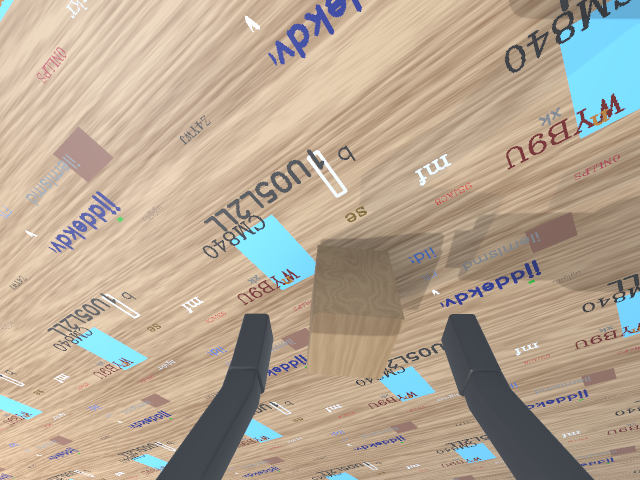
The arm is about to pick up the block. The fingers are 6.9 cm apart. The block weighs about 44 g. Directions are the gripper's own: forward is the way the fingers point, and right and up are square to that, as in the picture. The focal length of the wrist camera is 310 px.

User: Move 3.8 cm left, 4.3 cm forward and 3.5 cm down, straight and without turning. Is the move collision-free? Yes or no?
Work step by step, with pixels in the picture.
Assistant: Path of the gripper's tip: (357, 327) to (283, 304)
Height above the table: 4.7 cm to 0.4 cm
After 3.0 cm, a finger hits the block at (398, 333).
Answer: No
